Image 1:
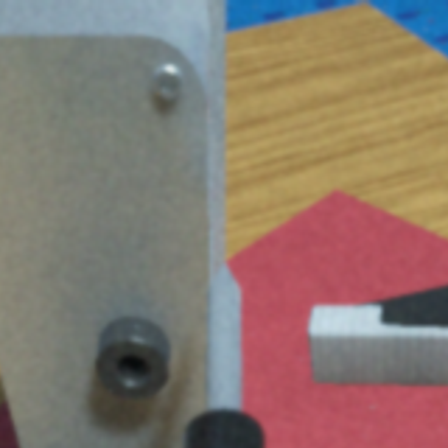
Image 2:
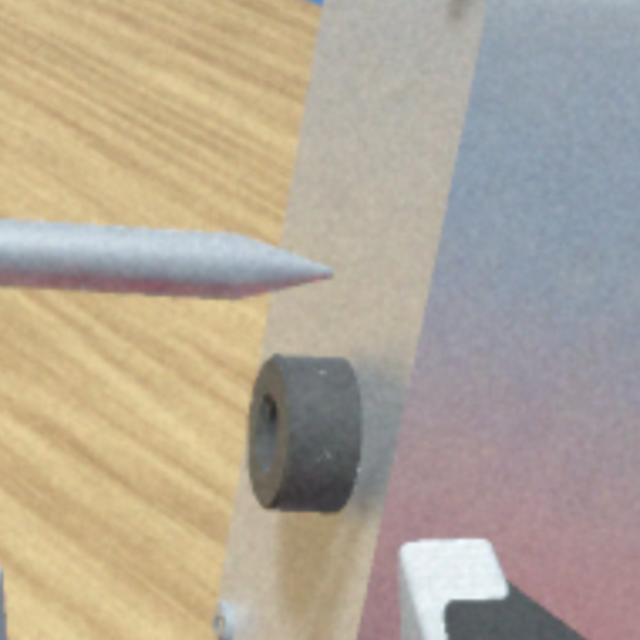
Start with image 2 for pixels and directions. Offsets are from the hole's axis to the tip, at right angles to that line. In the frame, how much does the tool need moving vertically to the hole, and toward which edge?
13.1 mm, toward the bottom edge
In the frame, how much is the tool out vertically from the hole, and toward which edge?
13.1 mm, toward the top edge
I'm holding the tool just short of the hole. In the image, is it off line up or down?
up
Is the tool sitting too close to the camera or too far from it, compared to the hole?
Too close
